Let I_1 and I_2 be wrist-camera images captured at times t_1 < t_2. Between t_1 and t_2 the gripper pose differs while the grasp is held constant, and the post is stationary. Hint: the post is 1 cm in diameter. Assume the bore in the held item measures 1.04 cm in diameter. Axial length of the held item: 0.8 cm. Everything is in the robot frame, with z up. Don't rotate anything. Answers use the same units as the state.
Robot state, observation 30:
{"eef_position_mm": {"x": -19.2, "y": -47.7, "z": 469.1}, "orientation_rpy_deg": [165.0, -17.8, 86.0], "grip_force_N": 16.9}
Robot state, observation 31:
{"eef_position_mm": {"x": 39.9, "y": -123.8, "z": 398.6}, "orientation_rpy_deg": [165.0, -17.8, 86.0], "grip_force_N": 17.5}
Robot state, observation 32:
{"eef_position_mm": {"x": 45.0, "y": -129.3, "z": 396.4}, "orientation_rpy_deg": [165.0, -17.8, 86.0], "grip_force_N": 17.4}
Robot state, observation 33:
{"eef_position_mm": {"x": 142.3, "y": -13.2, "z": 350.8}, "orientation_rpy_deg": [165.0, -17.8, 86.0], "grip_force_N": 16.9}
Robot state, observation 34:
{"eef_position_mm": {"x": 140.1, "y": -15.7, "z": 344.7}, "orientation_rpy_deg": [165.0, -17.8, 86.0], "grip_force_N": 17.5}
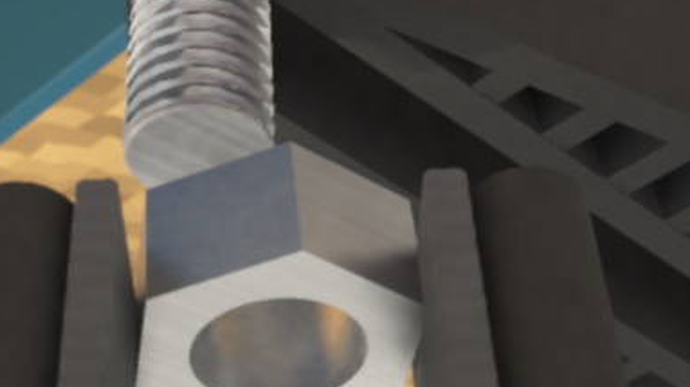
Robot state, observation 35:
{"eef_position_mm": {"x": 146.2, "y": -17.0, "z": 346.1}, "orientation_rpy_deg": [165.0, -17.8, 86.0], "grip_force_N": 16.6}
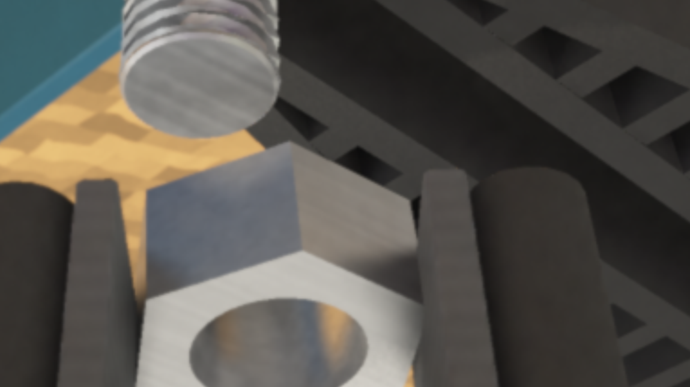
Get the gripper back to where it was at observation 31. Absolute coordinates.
{"x": 39.9, "y": -123.8, "z": 398.6}
